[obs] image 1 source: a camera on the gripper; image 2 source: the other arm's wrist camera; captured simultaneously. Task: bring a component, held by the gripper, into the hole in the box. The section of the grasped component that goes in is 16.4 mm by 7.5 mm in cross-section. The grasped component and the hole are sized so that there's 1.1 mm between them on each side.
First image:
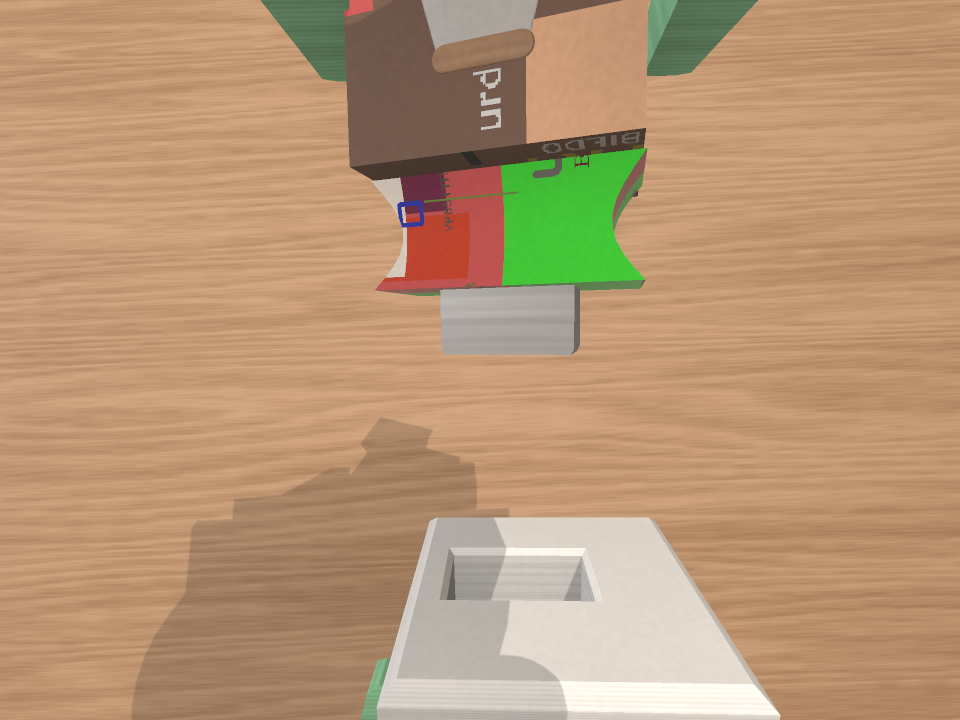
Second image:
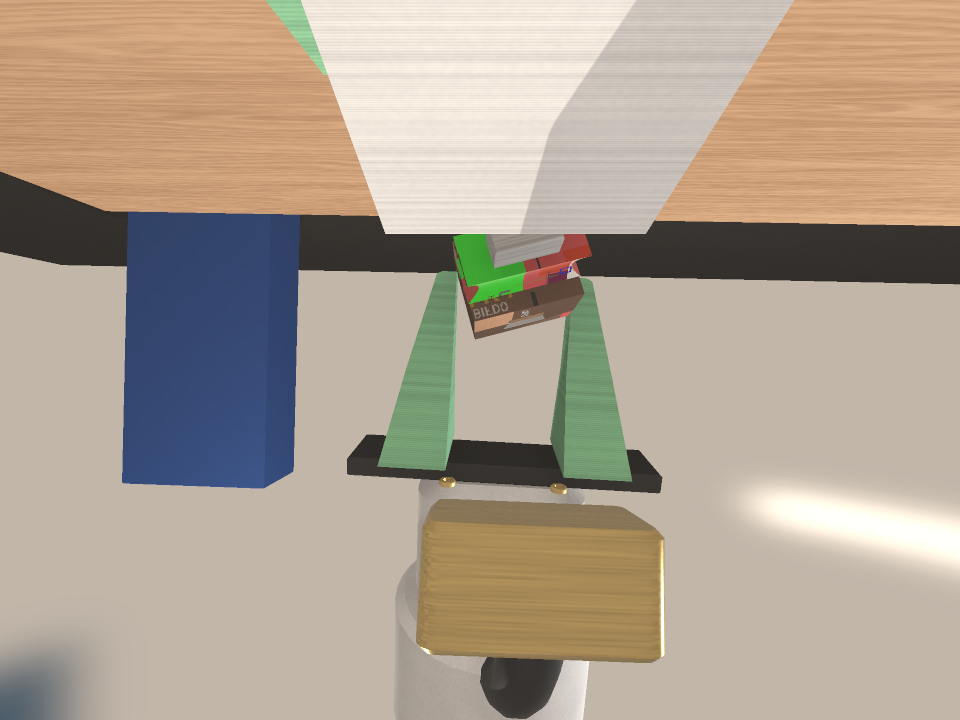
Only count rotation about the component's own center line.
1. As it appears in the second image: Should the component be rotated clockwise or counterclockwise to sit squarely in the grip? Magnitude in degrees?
18 deg clockwise

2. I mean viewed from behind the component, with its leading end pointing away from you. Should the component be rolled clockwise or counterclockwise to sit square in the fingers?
counterclockwise
